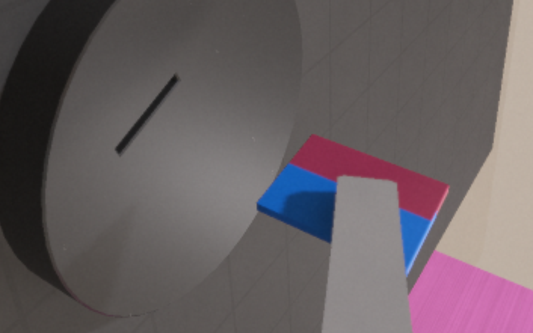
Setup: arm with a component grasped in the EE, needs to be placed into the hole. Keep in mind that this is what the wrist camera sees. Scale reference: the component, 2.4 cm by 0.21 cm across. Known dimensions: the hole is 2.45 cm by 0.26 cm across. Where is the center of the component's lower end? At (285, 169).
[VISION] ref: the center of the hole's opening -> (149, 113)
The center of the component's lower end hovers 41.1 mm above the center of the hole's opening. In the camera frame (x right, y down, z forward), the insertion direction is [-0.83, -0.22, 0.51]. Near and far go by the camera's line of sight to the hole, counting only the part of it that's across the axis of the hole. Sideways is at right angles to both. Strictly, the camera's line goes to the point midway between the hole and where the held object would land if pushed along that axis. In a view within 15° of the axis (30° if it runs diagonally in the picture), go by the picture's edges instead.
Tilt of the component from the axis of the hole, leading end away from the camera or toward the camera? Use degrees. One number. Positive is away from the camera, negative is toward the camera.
-5
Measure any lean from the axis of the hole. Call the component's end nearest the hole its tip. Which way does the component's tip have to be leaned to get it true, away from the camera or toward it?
Away
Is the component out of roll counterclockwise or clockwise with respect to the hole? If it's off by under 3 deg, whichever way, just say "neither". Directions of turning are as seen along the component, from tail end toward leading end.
Clockwise
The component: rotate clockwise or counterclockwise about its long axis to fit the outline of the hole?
Counterclockwise
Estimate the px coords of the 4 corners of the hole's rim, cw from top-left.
(176, 74), (179, 80), (120, 155), (116, 148)
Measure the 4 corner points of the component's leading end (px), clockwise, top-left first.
(311, 133), (311, 140), (256, 210), (255, 202)
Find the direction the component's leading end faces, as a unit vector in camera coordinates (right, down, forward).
[-0.86, -0.26, 0.45]
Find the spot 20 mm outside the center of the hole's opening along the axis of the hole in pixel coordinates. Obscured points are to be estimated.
(212, 137)
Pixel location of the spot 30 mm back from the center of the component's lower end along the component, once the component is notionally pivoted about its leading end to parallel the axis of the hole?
(417, 221)
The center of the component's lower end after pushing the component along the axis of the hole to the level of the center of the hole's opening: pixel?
(146, 114)
